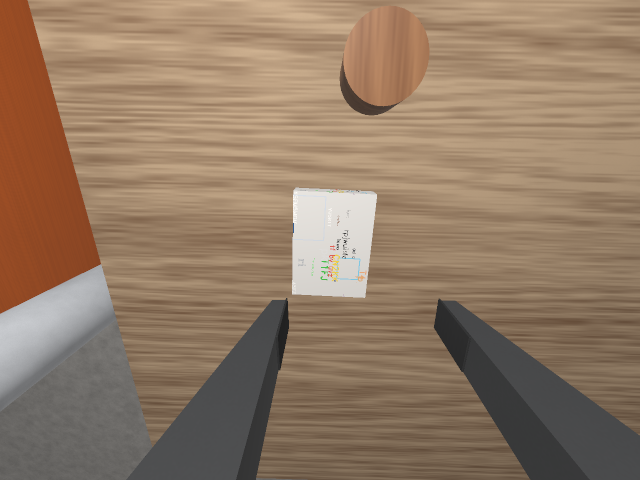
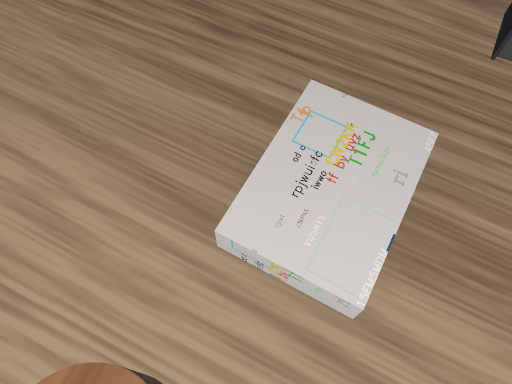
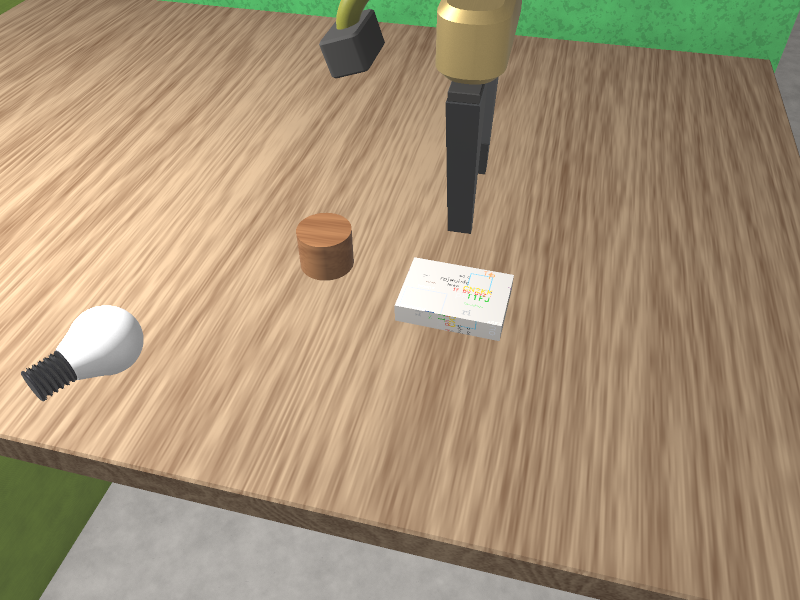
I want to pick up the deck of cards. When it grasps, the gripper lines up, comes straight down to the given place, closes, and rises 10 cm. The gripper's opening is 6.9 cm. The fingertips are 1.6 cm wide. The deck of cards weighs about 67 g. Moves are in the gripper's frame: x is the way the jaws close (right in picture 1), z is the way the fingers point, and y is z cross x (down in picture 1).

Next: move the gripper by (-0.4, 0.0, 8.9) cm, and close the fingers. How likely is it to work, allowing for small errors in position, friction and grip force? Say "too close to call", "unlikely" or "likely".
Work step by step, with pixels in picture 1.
Open fingertips: (298, 247) and (384, 247)
Their height above the table: 0.7 cm
Way in: a finger hits the deck of cards at (296, 242).
Answer: unlikely
